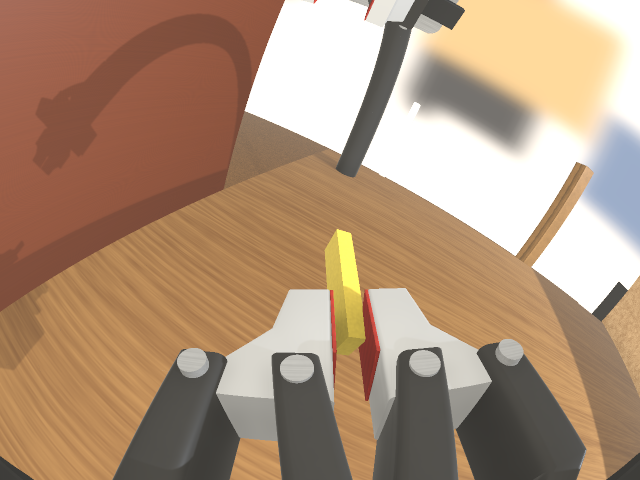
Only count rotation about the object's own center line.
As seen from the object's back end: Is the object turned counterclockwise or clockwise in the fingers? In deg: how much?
22° clockwise
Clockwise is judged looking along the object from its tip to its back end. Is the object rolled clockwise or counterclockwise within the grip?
counterclockwise
